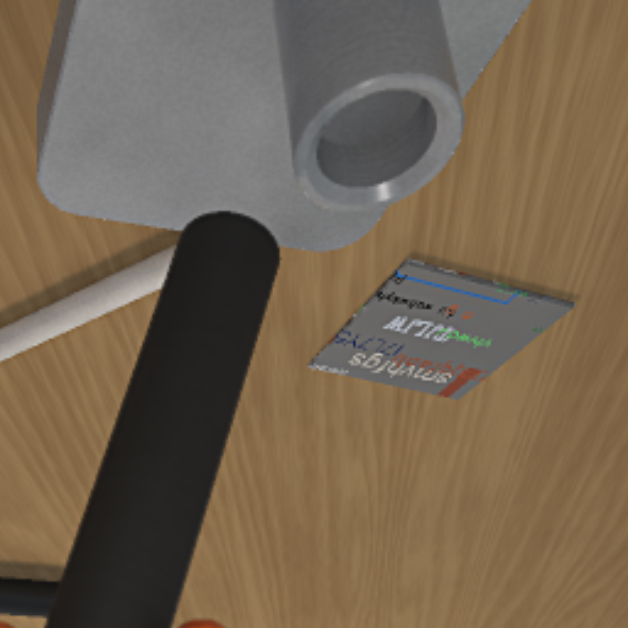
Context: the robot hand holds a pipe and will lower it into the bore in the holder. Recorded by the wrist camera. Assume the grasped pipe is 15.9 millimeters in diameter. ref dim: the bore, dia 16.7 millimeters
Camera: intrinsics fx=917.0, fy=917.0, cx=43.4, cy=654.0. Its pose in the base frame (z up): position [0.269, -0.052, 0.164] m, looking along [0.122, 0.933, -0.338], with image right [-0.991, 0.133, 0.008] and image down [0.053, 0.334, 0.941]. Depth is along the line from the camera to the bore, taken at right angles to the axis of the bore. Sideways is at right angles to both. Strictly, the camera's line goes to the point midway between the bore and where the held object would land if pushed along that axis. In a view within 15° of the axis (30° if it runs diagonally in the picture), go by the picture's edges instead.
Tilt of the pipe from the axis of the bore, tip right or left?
right
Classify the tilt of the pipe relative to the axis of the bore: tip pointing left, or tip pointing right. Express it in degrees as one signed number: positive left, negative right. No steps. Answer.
-17
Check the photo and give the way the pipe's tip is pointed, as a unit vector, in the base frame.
[-0.31, 0.04, -0.95]
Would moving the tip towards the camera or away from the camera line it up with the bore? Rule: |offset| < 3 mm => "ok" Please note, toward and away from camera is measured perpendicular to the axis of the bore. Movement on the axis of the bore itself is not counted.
towards
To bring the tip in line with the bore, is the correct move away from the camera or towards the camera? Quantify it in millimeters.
towards, 4 mm
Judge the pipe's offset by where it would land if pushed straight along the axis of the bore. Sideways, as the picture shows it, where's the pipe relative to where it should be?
Too far left
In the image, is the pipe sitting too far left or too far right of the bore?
Left
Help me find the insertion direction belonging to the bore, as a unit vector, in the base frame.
[0.00, 0.00, -1.00]
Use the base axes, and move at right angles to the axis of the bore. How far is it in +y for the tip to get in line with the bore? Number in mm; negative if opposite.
-9
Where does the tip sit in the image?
(228, 253)
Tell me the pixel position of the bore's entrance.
(377, 150)
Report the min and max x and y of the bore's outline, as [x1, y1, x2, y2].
[318, 98, 438, 196]
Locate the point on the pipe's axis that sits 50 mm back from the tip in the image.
(139, 530)
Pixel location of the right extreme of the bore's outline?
(438, 132)
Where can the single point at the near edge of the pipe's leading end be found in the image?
(220, 211)
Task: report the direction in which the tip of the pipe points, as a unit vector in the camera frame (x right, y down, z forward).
[0.31, -0.90, 0.32]
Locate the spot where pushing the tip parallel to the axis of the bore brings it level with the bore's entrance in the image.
(224, 213)
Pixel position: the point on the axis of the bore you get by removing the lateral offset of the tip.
(384, 192)
